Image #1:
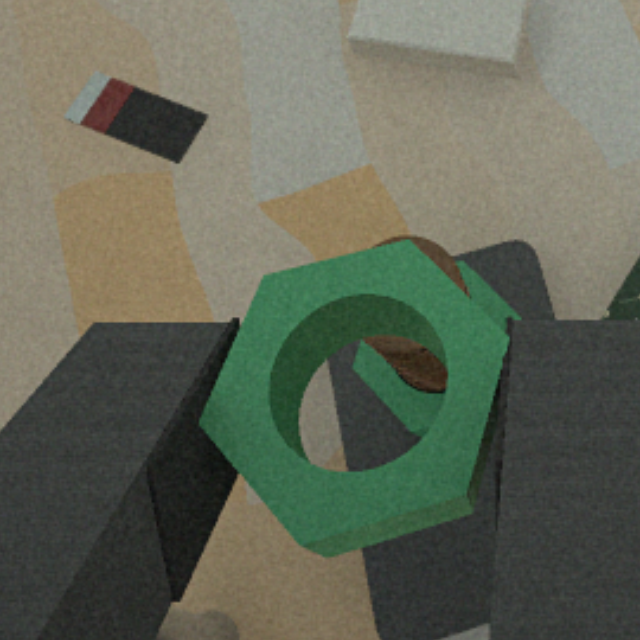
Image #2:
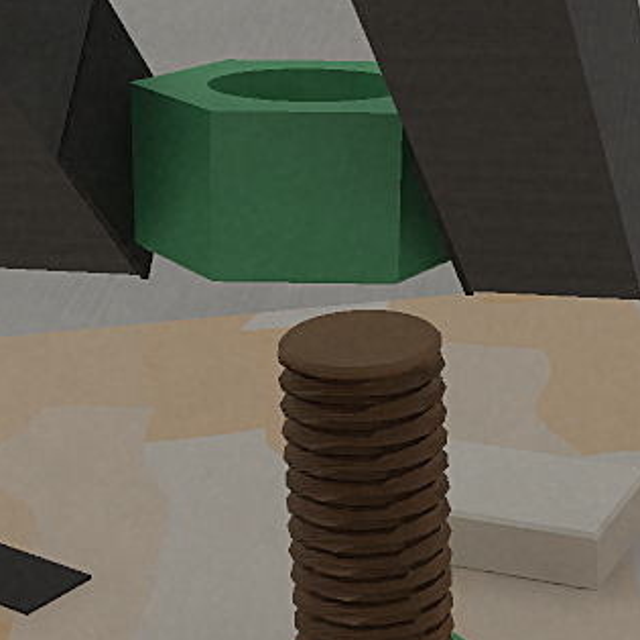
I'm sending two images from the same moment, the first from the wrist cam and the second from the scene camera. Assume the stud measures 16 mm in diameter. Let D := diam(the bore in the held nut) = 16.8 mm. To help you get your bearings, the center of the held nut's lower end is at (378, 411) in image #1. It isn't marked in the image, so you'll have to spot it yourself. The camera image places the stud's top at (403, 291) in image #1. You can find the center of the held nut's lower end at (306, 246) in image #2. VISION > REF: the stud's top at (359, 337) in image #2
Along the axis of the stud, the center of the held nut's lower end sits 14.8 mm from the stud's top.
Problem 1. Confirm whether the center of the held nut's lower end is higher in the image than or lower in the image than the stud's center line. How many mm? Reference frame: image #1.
16.5 mm lower
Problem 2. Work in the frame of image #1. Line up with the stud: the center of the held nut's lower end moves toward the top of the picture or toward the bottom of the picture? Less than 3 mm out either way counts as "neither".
up
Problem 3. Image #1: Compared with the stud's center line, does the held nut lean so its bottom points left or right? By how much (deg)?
2 degrees left
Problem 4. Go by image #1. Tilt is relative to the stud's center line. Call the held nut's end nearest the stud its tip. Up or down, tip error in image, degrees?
Down 7°
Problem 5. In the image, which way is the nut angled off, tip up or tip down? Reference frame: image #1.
Tip down
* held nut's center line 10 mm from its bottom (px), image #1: (364, 388)
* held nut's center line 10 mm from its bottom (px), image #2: (308, 127)
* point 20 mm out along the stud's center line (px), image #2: (349, 129)
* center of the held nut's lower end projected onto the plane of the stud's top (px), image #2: (316, 407)
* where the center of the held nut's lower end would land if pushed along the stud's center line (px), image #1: (399, 424)
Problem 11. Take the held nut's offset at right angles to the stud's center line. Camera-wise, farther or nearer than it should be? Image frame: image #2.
Nearer
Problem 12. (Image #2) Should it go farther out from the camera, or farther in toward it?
Farther out from the camera, 16.0 mm.
